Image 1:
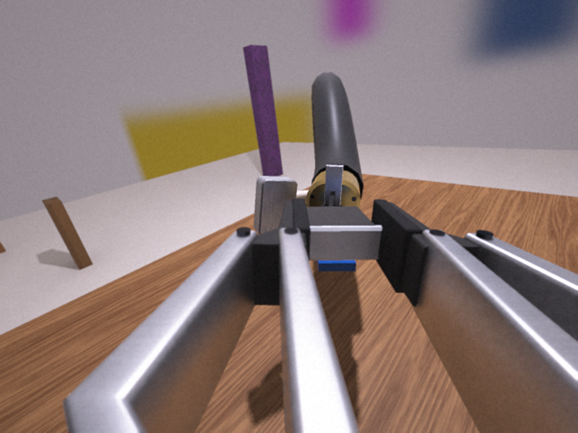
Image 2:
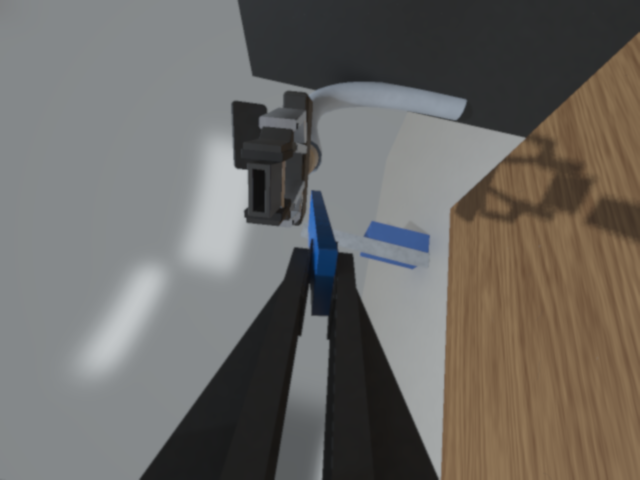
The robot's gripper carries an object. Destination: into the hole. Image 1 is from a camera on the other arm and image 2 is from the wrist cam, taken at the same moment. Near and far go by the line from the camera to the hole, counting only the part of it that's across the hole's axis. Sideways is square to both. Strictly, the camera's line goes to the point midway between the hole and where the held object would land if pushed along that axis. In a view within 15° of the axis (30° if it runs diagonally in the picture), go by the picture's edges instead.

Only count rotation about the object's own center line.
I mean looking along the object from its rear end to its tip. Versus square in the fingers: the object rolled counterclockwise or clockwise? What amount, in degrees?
clockwise, 0.1 deg
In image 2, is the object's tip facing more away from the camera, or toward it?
away
